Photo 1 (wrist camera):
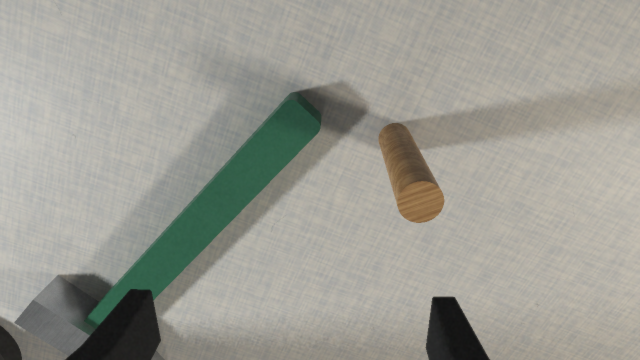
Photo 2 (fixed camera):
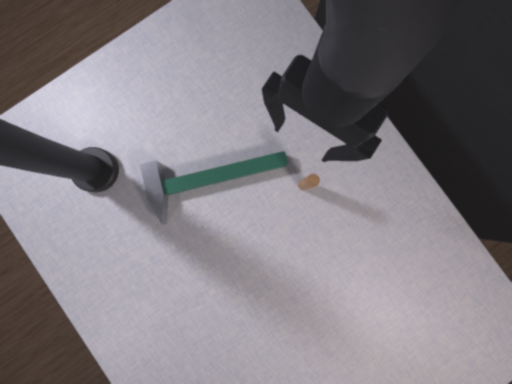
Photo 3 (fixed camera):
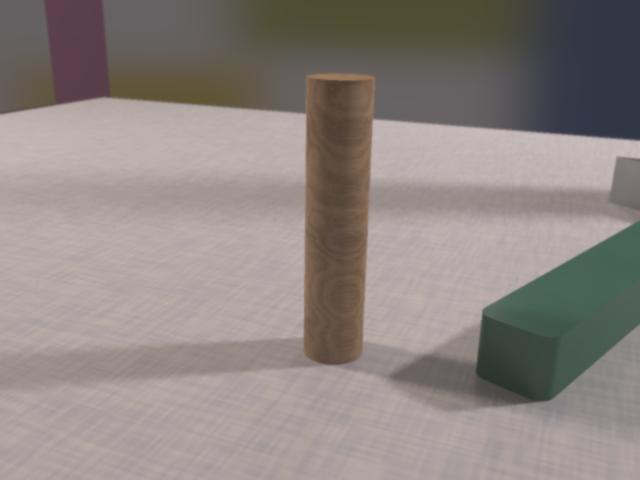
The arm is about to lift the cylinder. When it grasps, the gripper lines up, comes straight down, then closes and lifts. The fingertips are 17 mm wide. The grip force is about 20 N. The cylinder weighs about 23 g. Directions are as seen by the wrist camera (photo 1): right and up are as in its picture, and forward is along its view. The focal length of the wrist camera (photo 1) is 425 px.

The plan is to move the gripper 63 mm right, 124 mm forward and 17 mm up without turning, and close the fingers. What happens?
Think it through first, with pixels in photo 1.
Open fingertips: [360, 211] and [486, 213]
Their height above the table: 77 mm
Way in: clear.
The fingers overlap it by 23 mm from their tips.
They only catch its edge, so the first finger pushes it aside.
Answer: A finger catches its edge, and pushes it aside.

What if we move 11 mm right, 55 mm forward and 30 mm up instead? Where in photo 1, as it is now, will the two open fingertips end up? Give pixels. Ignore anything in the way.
[241, 190] and [421, 193]

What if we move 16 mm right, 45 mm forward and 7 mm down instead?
[251, 295] and [442, 300]

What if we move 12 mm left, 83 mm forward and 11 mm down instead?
[201, 280] and [353, 284]
